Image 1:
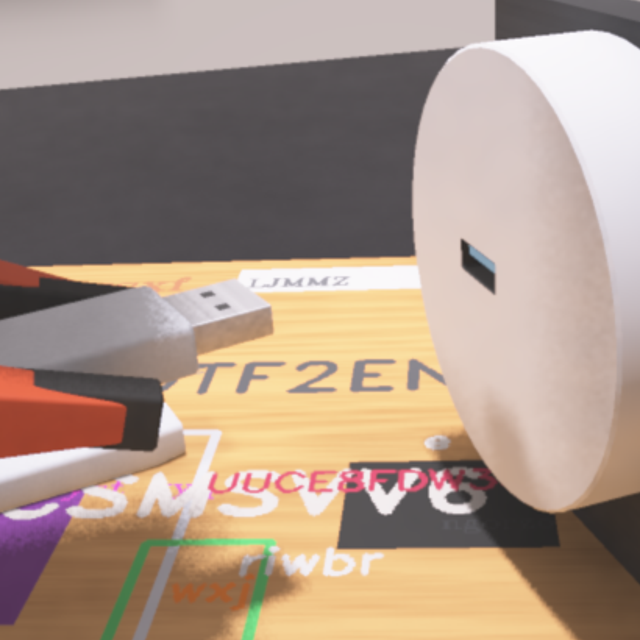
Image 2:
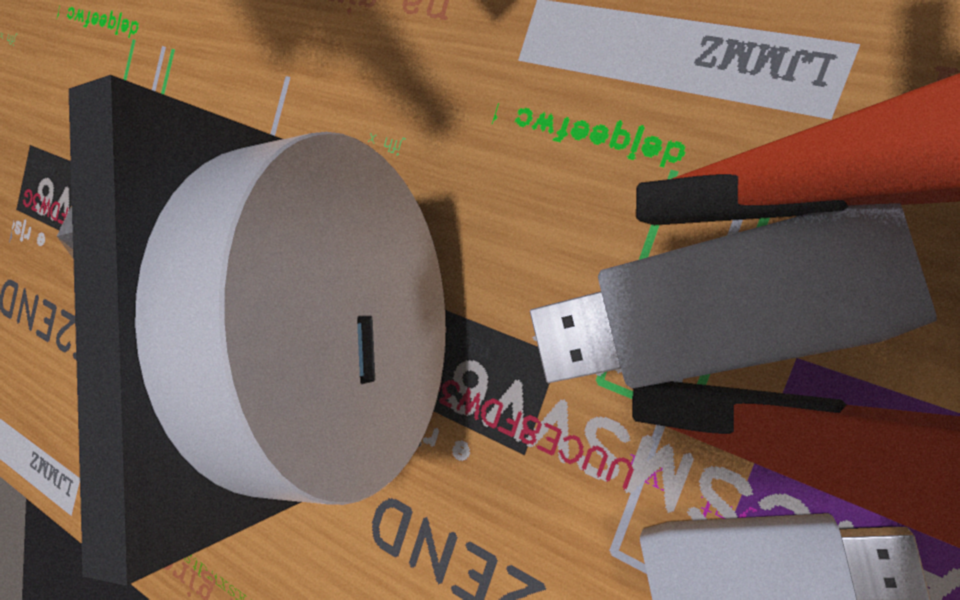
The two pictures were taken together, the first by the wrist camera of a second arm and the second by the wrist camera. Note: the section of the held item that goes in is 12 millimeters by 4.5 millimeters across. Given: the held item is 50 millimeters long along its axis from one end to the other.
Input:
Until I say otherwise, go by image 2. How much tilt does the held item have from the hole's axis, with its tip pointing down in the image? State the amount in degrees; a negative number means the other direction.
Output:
+11
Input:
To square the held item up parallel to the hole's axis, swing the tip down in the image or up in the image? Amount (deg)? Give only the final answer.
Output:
up, 11 degrees
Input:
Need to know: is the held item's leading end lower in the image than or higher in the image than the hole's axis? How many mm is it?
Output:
0 mm
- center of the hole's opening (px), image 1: (477, 266)
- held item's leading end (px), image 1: (255, 305)
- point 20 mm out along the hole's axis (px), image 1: (349, 289)
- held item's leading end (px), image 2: (541, 345)
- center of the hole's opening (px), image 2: (366, 349)
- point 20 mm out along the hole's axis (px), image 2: (464, 346)
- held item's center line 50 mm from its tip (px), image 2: (907, 261)
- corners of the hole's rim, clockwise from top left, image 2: (356, 315), (372, 315), (375, 381), (360, 385)
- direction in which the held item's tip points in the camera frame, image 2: [-0.89, 0.25, 0.38]
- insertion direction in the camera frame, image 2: [-0.91, 0.06, 0.40]
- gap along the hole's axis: 34 mm
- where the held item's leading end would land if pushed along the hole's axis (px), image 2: (366, 350)
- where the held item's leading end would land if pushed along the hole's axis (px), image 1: (477, 265)
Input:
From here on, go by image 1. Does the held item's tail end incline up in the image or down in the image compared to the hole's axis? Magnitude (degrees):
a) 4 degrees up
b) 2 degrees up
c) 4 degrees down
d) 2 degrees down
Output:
c
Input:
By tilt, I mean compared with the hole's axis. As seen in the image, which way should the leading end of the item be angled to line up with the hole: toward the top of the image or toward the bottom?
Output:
bottom
